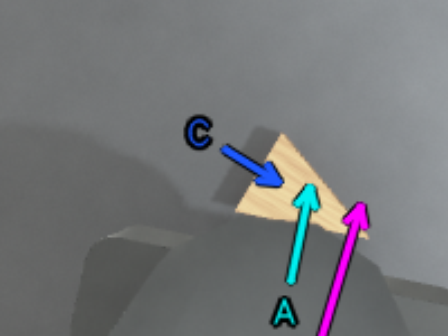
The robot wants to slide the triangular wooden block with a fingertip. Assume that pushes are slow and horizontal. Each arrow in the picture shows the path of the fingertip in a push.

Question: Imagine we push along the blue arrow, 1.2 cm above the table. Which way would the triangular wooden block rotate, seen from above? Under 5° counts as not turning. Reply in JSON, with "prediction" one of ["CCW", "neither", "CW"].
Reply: {"prediction": "neither"}
